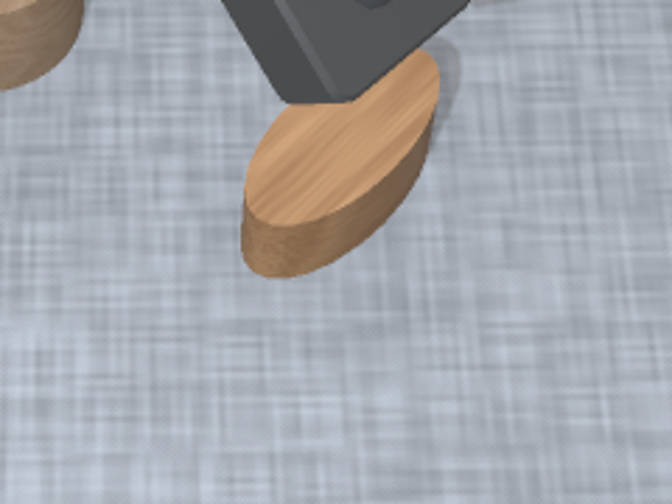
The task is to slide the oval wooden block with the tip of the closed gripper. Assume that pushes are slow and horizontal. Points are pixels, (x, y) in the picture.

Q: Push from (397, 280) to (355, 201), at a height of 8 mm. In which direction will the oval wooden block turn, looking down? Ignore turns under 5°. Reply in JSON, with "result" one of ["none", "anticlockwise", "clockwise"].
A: {"result": "none"}
